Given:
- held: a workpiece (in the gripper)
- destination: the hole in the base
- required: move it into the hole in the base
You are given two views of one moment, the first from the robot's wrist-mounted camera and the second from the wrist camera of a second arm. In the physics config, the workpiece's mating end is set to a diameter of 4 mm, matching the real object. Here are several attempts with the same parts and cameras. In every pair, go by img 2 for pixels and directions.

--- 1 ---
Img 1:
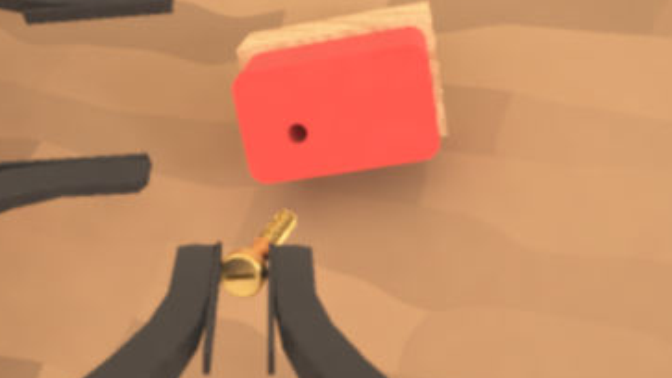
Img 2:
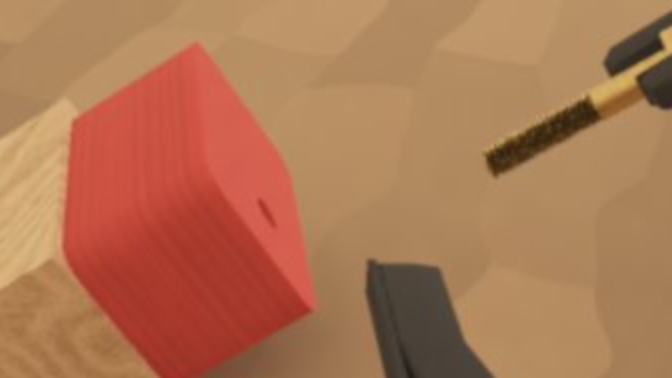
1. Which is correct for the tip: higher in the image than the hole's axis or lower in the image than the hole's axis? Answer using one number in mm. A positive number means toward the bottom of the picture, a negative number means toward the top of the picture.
8
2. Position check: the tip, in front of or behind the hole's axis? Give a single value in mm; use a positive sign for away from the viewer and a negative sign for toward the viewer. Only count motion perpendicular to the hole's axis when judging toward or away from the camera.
3

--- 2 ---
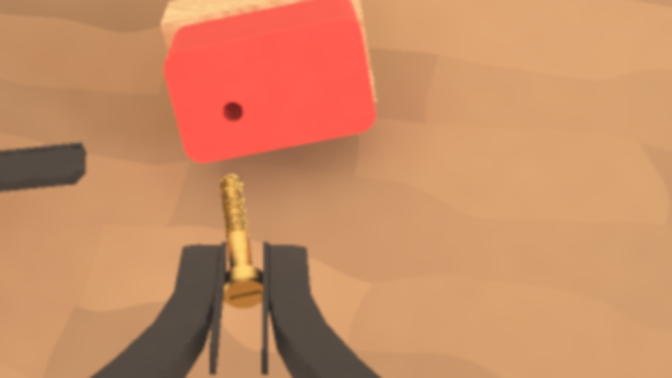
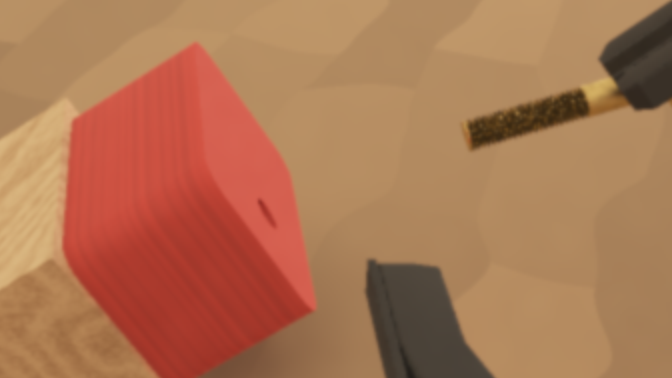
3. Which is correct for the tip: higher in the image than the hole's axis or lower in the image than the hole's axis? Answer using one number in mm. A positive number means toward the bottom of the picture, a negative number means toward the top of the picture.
4
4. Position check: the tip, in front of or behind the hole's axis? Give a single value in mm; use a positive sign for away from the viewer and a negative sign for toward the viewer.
2

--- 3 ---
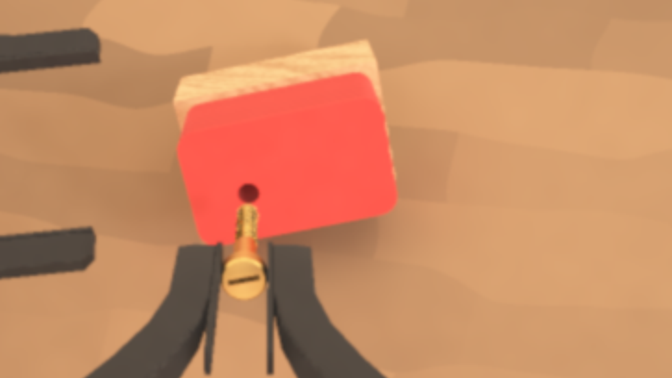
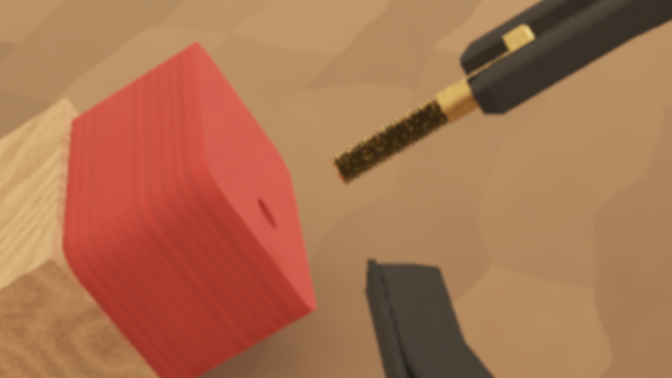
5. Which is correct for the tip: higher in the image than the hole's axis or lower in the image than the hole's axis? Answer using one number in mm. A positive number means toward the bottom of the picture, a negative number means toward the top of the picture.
0
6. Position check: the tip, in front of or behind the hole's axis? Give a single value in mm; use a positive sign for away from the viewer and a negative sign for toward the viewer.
0
